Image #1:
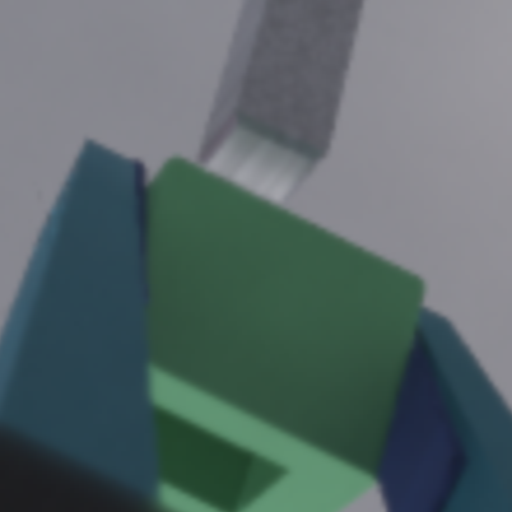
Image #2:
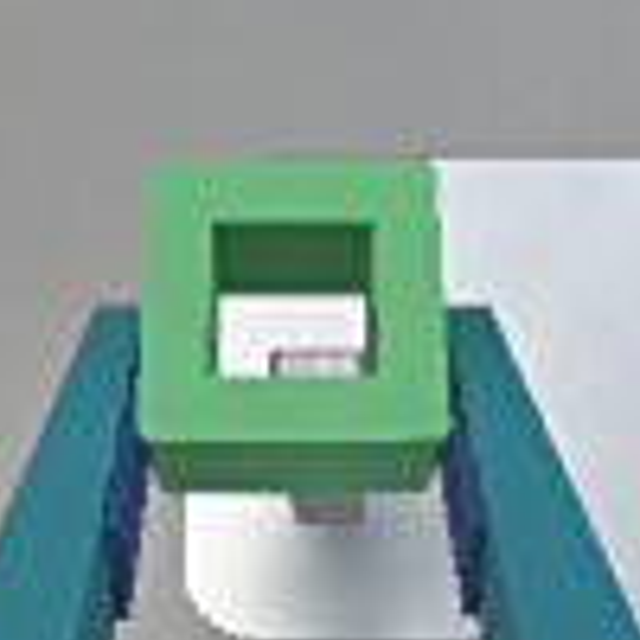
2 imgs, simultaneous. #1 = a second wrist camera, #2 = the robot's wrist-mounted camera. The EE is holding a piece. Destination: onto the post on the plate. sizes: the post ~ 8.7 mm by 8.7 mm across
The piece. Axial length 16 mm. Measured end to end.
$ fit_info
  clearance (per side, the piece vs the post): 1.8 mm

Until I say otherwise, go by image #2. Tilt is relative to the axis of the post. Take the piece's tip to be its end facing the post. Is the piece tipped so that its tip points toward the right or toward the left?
Its tip points toward the left.

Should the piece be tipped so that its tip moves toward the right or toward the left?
Its tip should move toward the right.

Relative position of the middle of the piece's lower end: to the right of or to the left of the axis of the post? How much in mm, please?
2 mm left

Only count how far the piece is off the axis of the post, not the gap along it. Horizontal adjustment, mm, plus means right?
2 mm

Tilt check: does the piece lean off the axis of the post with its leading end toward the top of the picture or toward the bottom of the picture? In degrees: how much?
5.5° down

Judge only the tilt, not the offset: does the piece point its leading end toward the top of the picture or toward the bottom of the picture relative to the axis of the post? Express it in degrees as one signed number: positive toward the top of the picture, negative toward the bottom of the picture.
-5.5
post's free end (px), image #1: (259, 164)
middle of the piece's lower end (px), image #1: (252, 269)
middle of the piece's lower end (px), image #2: (293, 366)
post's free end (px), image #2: (317, 392)
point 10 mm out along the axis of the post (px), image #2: (313, 367)
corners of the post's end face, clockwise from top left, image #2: (278, 354), (356, 354), (356, 431), (277, 431)
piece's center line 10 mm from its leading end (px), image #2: (293, 325)
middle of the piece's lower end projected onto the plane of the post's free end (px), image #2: (298, 390)
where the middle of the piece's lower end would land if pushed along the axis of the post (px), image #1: (276, 174)
